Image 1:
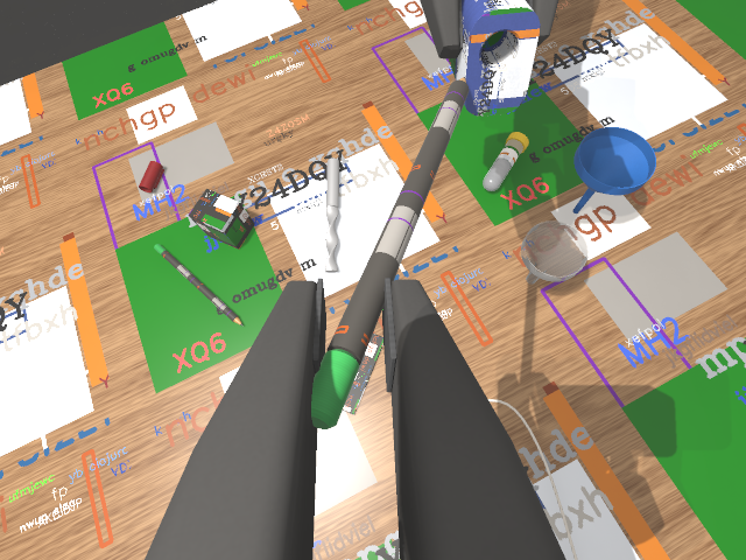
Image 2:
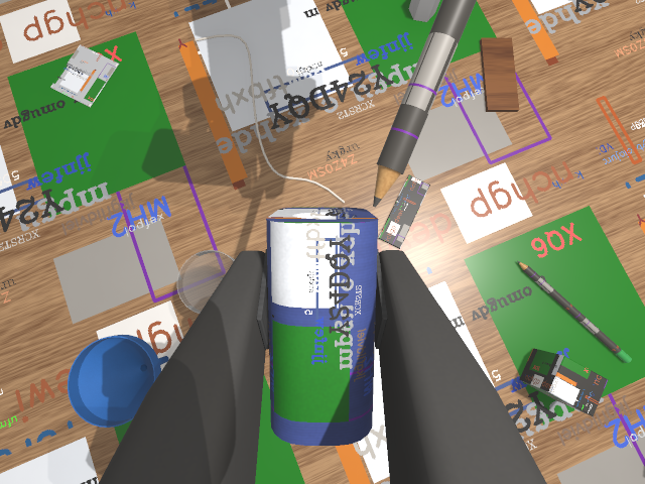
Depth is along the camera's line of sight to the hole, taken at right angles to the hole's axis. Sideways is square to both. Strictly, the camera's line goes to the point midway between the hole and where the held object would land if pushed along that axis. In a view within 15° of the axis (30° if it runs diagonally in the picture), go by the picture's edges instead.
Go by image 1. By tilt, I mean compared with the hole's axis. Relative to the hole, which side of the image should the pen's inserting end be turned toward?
Left

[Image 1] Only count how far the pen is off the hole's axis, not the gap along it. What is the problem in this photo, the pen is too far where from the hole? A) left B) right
A

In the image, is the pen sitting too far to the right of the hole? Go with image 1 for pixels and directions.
No
